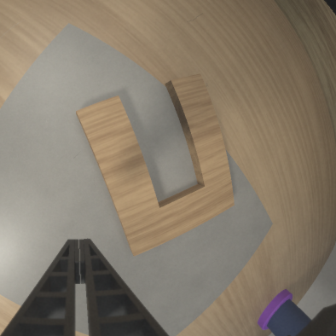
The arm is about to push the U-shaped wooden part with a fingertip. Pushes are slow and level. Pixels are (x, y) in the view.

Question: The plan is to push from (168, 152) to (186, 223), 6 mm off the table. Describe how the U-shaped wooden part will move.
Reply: It slides along with almost no turn.
